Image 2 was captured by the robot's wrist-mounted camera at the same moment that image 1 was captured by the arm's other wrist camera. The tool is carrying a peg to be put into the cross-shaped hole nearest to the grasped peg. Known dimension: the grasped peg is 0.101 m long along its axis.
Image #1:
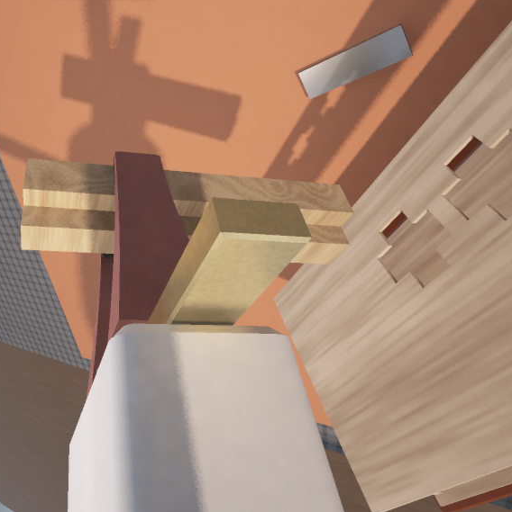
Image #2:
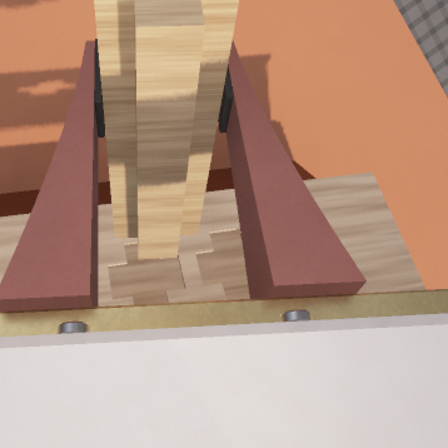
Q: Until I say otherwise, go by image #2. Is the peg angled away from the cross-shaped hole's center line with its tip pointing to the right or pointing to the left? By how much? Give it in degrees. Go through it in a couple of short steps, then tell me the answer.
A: Tip at [155, 219]
50 mm back along its center line: [158, 131]
If it were straight, that would be at [179, 138]
The difference has a component of 21.9 px to the left
At about 3.96 px/mm, that's 21.9 / 3.96 = 5.5 mm
Its tail end leans asin(5.5 / 50) = 6° that way, so its tip points to the right
Answer: right, 6 degrees
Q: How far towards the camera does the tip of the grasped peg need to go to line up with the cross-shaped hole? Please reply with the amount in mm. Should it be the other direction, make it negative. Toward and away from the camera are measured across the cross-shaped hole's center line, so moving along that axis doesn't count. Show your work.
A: Image #2: tip at [155, 219], cross-shaped hole at [146, 276]
Image #1: tip at [324, 222], cross-shaped hole at [410, 247]
Let g be the gap along the axis, d the offset away from image #2's camera, and s the offset to the right in image #2
s ≈ -3.0 mm
In image #2 it looks 17.4 mm out along the axis: 0.33 g + 0.94 d + 0.02 s = 17.4
In image #1 it looks 24.8 mm out along the axis: 0.63 g + 0.25 d - 0.74 s = 24.8
Solving: g = 33.1 mm, d = 7.0 mm
Answer: 7.0
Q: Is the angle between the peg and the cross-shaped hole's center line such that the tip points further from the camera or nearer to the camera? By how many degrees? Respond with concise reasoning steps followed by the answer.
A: If it were straight, the peg would be seen about 25° from end-on
It's seen about 26° from end-on
Its tail end leans 26 - 25 = 1° further from the camera, so its tip points nearer to the camera
Answer: nearer, 1 degree
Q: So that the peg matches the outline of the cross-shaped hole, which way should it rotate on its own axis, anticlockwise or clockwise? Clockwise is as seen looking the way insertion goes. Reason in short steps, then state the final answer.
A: Across its tip, its midline runs from [114, 221] to [195, 217]
Matched to the cross-shaped hole, that would run from [115, 226] to [194, 212]
So it's rolled about 8° clockwise
Answer: anticlockwise
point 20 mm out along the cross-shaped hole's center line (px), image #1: [365, 243]
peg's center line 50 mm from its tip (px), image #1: [185, 213]
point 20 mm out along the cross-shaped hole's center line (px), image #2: [153, 256]
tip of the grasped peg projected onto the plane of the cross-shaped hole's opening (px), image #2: [144, 256]
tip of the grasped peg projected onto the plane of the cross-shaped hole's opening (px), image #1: [399, 230]
